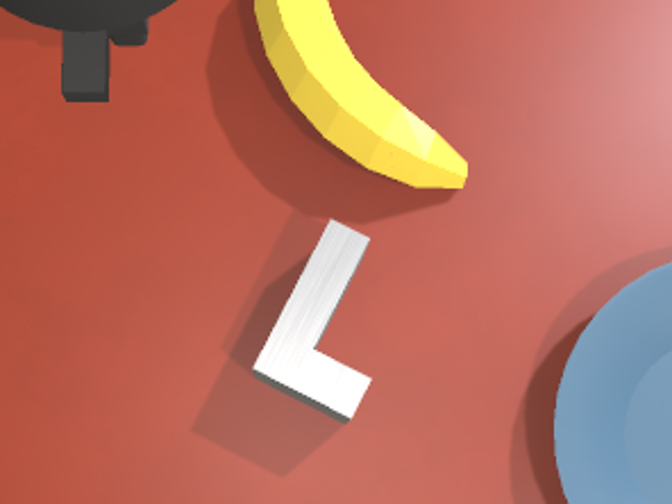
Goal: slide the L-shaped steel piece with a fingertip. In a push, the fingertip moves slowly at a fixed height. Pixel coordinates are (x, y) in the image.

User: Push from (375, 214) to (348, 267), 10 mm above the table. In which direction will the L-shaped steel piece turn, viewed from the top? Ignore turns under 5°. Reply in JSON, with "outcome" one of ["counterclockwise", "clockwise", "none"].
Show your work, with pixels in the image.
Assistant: In the image, it goes mostly down.
The center of mass is at (315, 332).
The push's line passes through the center of mass.
Pushing down, through the center of mass, slides it with almost no turn.
Answer: {"outcome": "none"}
